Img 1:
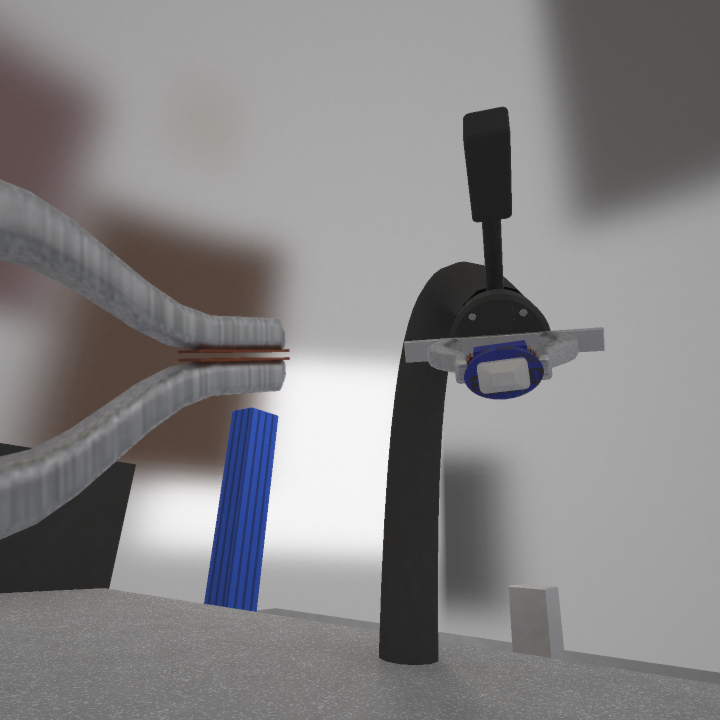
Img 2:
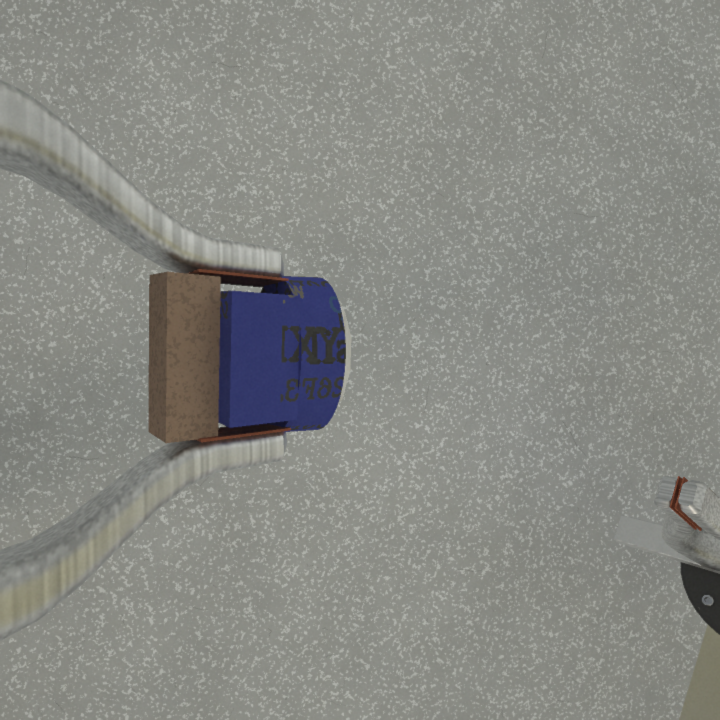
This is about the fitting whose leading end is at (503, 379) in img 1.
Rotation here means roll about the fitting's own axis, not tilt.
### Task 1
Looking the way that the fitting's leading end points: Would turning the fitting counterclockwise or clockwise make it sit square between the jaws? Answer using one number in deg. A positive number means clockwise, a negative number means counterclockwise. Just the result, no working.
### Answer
-5
